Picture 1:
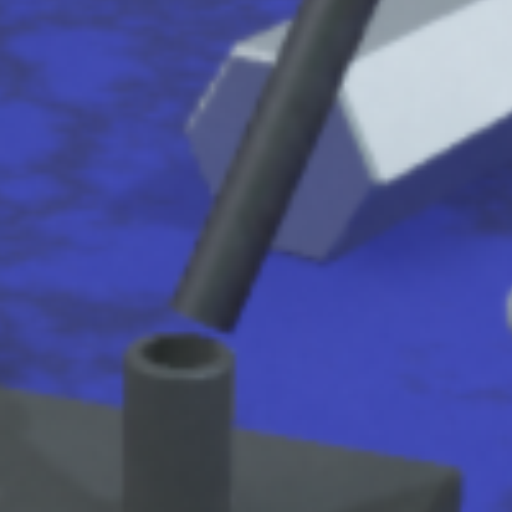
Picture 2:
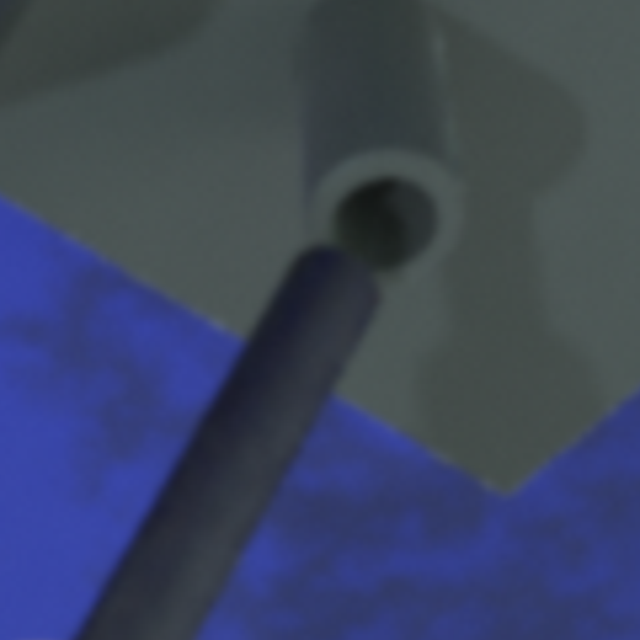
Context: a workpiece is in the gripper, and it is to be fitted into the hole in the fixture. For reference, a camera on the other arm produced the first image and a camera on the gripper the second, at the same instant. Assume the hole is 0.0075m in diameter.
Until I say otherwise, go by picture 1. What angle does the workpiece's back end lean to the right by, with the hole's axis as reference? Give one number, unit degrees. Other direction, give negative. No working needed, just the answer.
22
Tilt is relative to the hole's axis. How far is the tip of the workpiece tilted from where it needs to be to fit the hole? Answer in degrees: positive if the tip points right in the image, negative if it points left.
-22°
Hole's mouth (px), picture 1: [180, 352]
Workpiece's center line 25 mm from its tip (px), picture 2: [181, 557]
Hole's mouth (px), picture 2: [383, 225]
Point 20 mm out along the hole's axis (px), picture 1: [184, 154]
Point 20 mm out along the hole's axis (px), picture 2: [404, 435]
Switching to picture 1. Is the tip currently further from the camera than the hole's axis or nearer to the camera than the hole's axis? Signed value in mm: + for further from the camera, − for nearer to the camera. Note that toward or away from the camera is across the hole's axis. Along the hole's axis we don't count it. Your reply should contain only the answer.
4.4
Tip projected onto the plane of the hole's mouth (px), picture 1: [200, 335]
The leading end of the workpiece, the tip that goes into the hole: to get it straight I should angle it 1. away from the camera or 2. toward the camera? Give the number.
1
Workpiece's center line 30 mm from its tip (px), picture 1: [326, 33]
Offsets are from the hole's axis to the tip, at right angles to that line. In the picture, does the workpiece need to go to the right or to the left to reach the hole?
It needs to go to the left.
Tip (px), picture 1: [200, 319]
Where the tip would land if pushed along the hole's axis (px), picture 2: [333, 270]
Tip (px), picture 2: [334, 286]
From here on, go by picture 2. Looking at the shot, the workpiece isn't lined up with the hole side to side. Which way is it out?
Left
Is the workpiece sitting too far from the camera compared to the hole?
Yes
